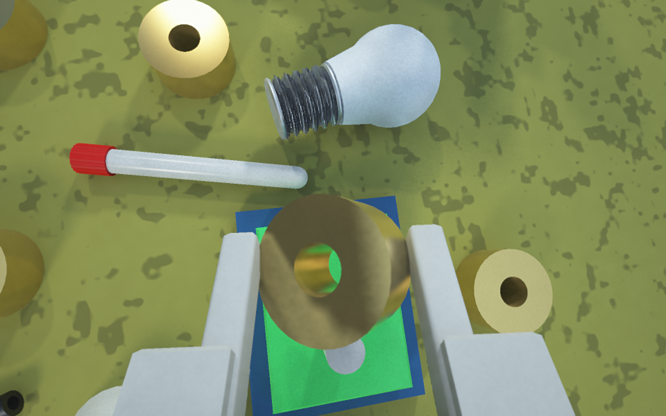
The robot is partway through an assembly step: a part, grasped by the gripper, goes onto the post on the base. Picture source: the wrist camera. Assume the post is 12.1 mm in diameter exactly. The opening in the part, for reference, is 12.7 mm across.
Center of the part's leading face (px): [348, 264]
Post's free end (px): [345, 353]
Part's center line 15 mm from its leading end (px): [323, 268]
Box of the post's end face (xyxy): [325, 332, 365, 374]
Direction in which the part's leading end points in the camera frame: [0.45, 0.09, 0.89]
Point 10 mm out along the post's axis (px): [351, 363]
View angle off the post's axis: 18°
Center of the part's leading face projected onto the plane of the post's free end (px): [342, 263]
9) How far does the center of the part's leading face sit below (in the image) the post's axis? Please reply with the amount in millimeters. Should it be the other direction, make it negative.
-27
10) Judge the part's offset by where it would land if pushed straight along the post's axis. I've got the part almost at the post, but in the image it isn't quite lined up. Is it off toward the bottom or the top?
top
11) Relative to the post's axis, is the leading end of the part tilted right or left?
Right
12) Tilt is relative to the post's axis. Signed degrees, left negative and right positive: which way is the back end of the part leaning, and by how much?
-34°
